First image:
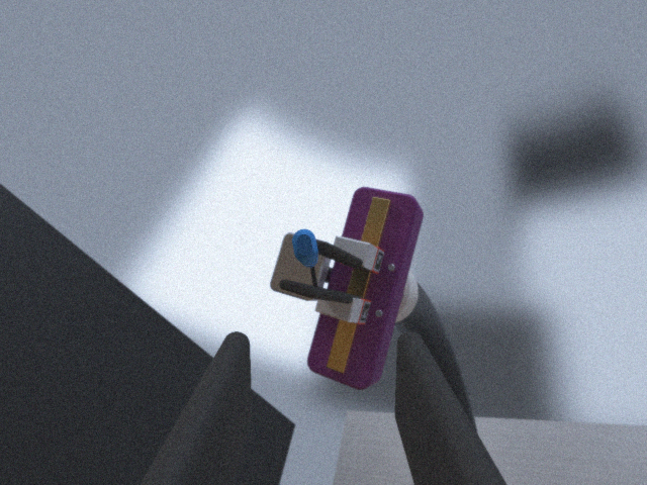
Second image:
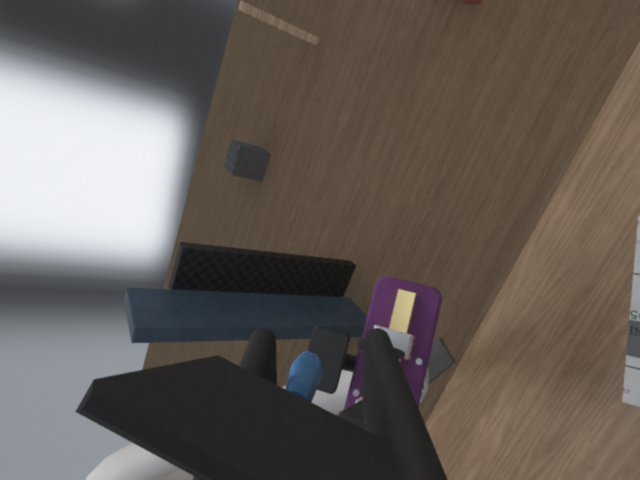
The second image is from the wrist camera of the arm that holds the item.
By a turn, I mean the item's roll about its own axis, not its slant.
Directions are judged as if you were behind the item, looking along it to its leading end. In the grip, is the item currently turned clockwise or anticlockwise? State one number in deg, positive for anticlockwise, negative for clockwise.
-26
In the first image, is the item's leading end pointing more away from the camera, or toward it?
toward
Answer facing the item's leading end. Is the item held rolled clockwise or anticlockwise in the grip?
anticlockwise
